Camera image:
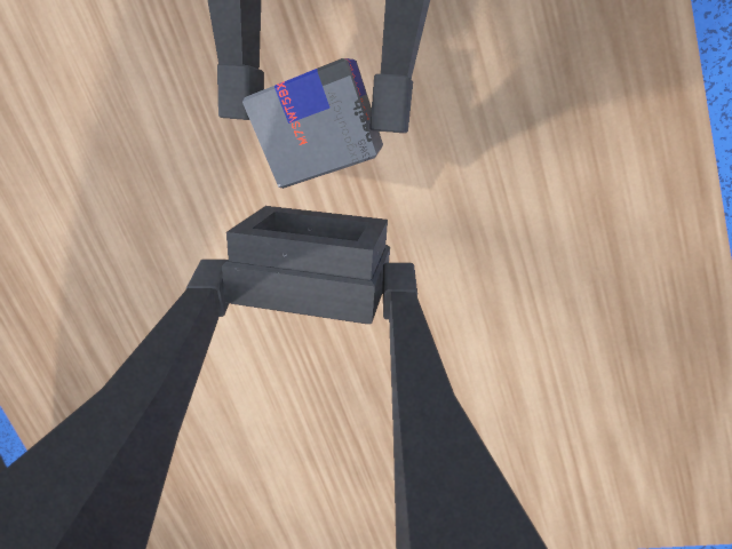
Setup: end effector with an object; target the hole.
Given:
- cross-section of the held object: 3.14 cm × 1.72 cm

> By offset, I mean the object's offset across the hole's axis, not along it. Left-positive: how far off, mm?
-6.0 mm
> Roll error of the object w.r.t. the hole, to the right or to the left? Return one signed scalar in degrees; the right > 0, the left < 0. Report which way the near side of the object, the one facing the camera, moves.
2
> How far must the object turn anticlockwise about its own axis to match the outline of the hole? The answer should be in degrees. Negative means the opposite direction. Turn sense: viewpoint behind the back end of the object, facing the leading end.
-2
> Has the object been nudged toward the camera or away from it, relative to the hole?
Away from it
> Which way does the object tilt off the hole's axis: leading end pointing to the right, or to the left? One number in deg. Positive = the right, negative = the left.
22
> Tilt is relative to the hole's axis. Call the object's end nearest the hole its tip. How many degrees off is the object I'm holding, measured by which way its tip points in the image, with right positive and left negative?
22°
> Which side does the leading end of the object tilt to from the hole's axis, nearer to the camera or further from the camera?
nearer
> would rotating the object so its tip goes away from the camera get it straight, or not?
yes
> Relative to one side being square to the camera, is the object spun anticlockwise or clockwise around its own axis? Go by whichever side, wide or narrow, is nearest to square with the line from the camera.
clockwise
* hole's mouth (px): (312, 225)
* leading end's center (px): (333, 168)
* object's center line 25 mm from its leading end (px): (302, 85)
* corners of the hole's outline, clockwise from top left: (251, 228), (274, 211), (368, 222), (357, 241)
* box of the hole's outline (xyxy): [251, 211, 368, 241]
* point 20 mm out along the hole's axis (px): (313, 161)
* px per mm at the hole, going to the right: 3.2
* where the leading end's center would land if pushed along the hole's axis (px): (331, 223)
